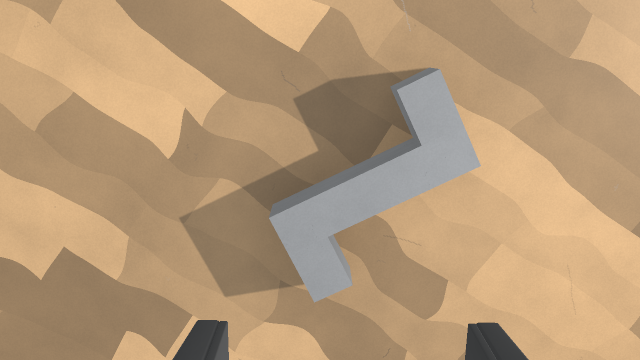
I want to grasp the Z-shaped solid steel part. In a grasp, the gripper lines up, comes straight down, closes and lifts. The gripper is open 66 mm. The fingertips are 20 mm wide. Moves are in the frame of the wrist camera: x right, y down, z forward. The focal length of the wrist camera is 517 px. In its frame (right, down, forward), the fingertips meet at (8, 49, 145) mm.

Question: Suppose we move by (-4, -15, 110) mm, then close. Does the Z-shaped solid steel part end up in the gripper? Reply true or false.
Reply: true
